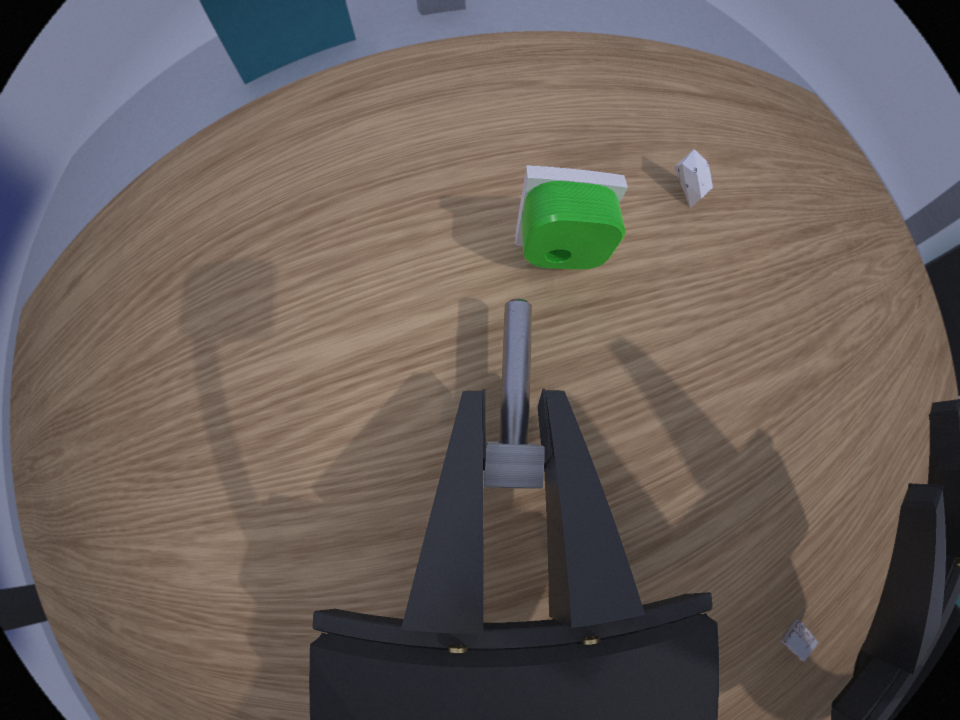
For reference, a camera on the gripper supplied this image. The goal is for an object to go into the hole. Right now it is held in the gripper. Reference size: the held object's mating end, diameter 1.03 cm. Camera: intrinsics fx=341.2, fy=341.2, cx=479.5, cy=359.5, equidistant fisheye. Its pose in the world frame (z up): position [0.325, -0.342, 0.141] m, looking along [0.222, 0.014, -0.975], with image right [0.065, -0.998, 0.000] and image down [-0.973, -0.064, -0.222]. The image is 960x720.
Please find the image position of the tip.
(518, 302)
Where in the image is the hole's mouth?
(558, 256)
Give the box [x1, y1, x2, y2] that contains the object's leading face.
[508, 298, 527, 305]
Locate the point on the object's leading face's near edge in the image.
(517, 298)
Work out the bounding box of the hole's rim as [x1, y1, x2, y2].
[545, 249, 571, 262]
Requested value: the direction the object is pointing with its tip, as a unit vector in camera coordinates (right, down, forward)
[0.05, -0.98, 0.18]
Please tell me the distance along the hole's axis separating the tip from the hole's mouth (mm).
21.4 mm
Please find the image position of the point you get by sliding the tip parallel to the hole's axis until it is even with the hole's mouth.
(516, 253)
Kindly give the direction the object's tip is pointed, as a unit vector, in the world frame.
[1.00, 0.01, 0.04]
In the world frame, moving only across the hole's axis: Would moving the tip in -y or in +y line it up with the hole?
-y
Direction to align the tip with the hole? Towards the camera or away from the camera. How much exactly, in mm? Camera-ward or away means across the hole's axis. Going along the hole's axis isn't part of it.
away, 4.8 mm
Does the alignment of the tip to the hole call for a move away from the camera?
yes
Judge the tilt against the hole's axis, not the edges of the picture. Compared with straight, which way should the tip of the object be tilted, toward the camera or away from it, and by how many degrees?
Away from the camera, 2°
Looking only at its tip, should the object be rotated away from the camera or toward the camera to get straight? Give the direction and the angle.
Away from the camera, 2°
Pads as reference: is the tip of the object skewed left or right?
right
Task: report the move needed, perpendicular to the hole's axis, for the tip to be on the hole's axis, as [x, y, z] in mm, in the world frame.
[1.2, -17.7, -1.4]
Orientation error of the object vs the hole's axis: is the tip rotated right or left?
right
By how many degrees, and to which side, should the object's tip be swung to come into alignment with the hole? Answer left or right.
3 degrees, left
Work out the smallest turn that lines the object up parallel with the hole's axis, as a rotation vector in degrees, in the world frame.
[0, 2, 3]
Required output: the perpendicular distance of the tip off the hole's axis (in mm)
17.8 mm
